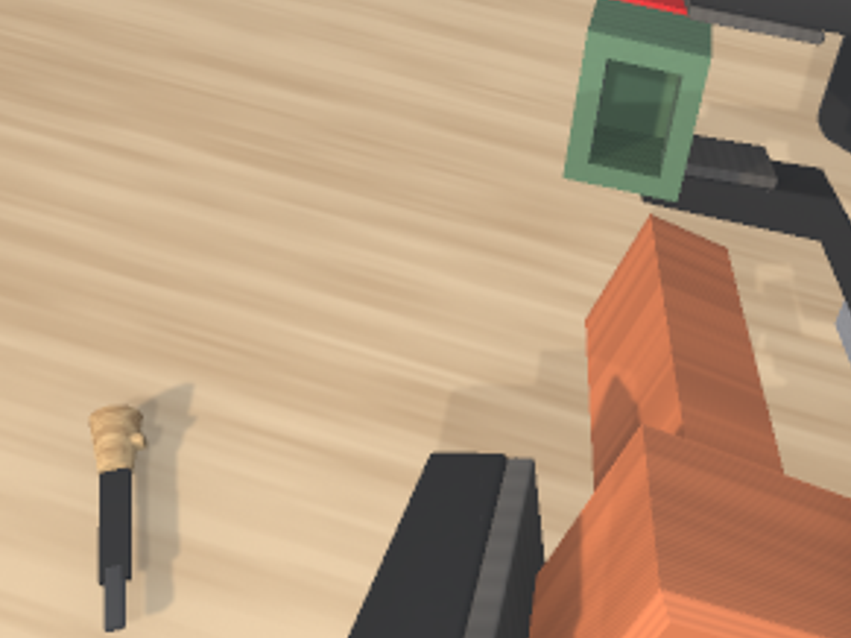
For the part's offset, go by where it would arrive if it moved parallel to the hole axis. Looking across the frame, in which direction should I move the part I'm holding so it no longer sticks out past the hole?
To the left.

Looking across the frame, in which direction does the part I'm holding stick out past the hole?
To the right.

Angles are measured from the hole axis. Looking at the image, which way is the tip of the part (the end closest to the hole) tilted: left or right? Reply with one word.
left

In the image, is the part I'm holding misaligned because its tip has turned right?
No

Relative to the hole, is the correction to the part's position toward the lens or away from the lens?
Away from the lens

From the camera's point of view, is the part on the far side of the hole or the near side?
The near side

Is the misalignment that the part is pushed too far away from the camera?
No

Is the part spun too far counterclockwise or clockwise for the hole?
Clockwise

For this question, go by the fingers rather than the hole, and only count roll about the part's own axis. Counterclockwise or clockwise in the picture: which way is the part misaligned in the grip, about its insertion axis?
clockwise
